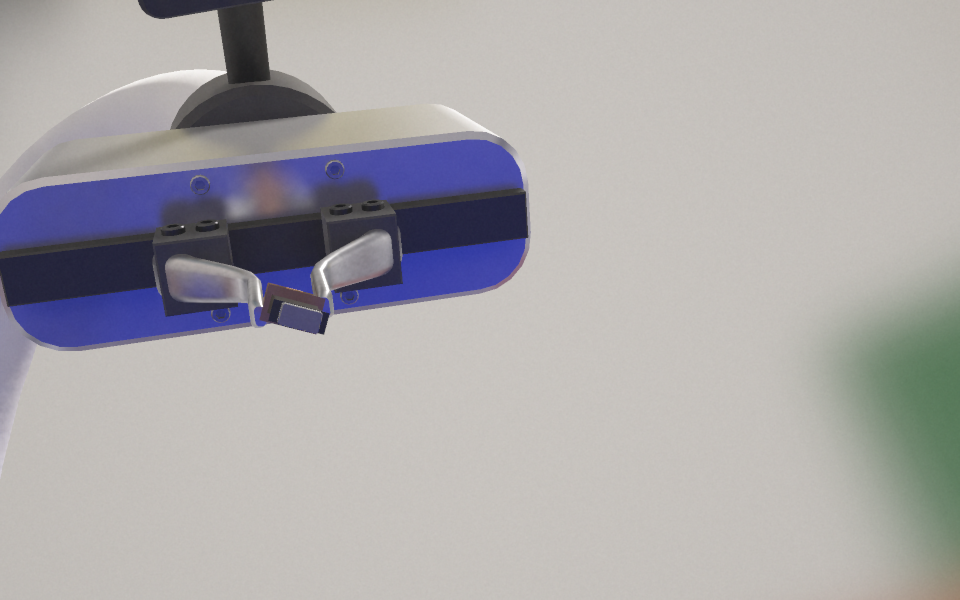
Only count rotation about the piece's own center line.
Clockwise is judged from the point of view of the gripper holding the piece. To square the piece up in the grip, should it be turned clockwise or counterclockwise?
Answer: Clockwise
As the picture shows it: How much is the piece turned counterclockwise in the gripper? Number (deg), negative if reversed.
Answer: -22.8
